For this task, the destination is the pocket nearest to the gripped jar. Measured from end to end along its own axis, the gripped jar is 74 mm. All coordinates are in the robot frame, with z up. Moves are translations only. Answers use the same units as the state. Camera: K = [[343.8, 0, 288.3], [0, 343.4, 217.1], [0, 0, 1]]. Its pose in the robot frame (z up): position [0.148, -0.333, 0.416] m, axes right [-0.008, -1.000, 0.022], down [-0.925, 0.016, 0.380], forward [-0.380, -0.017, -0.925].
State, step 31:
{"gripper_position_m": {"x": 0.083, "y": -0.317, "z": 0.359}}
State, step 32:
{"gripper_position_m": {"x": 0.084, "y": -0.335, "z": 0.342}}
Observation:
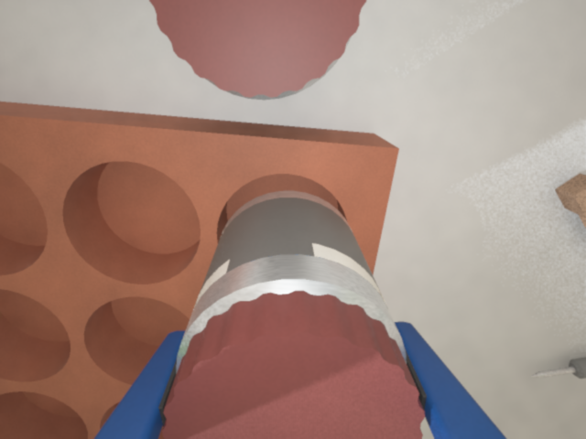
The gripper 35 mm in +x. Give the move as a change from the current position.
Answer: {"x": 0.035, "y": 0.000, "z": 0.000}
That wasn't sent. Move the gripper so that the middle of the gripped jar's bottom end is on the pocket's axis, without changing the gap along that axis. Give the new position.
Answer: {"x": 0.087, "y": -0.333, "z": 0.342}
